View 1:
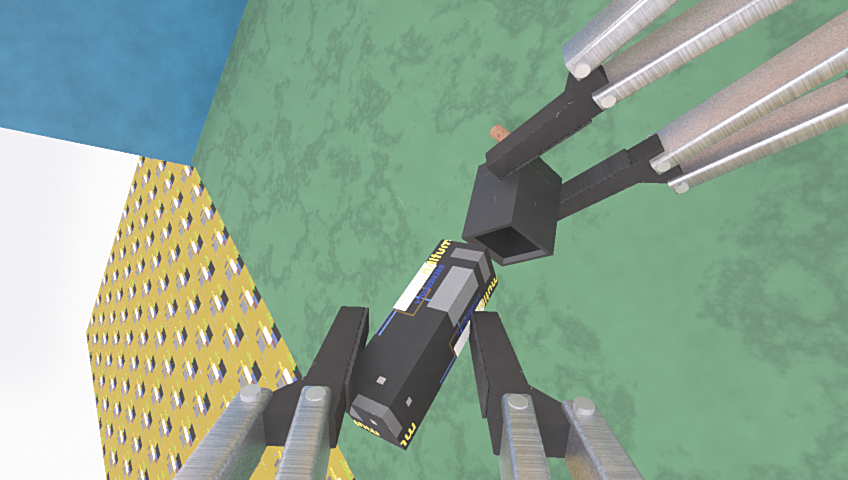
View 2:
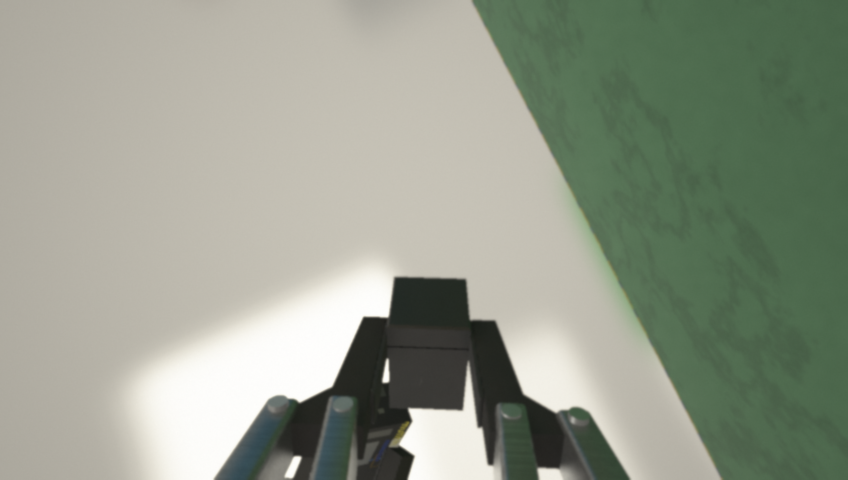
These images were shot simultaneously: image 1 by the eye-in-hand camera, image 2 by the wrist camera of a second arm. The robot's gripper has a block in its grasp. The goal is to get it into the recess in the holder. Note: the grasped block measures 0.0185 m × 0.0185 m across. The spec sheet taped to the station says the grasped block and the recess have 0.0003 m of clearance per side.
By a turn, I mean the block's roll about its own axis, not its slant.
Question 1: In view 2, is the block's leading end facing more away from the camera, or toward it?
Toward

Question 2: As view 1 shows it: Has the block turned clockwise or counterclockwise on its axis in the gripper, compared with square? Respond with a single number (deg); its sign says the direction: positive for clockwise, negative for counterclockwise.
-22

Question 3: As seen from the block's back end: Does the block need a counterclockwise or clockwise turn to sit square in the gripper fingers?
Clockwise

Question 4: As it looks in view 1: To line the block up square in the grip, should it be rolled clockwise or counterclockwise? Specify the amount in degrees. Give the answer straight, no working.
Clockwise, 22°
